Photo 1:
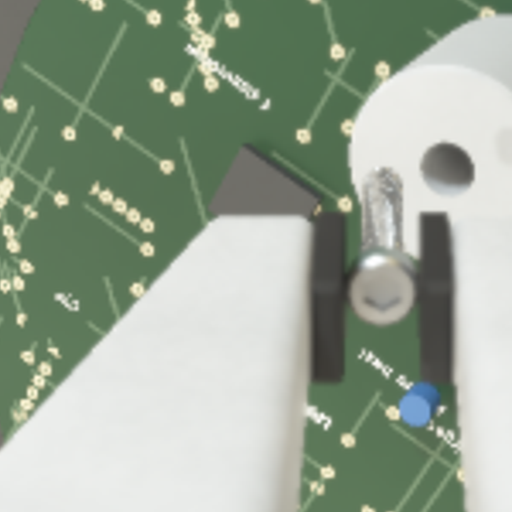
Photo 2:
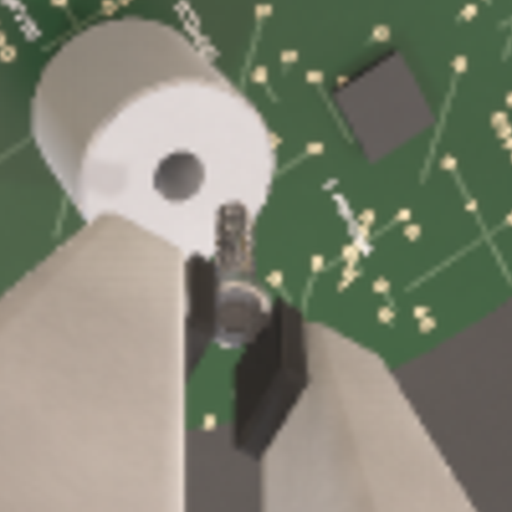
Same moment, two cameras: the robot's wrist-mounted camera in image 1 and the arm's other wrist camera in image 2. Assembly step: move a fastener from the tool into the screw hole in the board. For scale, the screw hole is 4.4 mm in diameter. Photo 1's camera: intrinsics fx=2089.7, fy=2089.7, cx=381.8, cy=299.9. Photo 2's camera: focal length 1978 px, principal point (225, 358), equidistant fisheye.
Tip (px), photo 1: (382, 184)
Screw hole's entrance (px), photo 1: (447, 169)
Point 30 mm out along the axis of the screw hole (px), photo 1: (295, 310)
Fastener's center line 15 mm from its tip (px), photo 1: (382, 248)
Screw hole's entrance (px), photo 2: (179, 176)
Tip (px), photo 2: (233, 218)
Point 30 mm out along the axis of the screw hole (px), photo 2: (314, 343)
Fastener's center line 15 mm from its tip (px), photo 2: (234, 275)
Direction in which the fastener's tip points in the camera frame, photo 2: [0.00, -0.34, 0.94]
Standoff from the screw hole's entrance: 5.2 mm
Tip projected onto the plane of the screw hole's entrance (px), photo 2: (212, 193)
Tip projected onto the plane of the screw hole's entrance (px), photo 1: (406, 163)
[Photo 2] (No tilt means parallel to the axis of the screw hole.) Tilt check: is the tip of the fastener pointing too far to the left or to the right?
right
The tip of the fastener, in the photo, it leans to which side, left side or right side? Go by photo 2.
right
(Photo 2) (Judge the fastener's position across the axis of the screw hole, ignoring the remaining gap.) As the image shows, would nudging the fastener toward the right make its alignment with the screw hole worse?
Yes
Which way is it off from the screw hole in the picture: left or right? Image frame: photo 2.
Right
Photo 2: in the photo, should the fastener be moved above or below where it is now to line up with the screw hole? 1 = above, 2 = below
1
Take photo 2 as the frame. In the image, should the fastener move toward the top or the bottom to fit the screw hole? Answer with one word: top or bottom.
top
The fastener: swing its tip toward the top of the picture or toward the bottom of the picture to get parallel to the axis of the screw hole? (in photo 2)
Up
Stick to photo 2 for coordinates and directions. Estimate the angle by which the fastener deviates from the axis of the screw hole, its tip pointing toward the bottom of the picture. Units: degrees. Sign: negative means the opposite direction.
9
